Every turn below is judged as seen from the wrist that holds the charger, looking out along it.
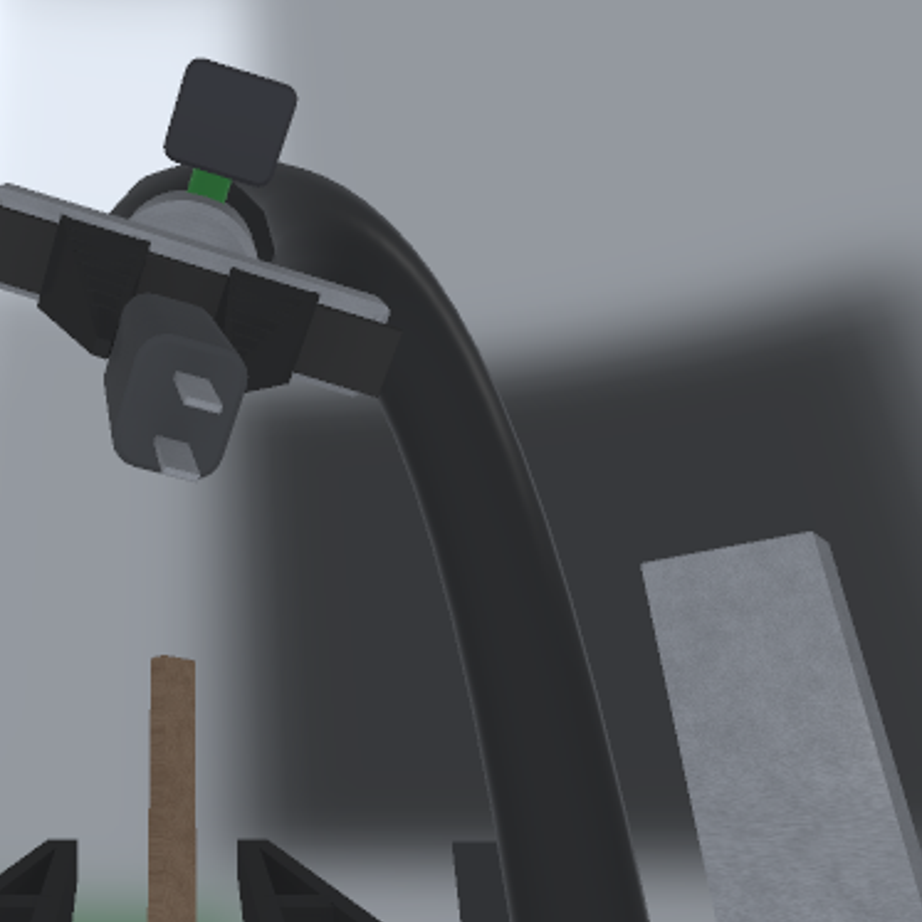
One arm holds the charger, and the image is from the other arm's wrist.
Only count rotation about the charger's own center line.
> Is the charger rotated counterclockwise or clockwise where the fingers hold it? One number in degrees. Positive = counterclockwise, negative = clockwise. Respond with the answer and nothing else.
0
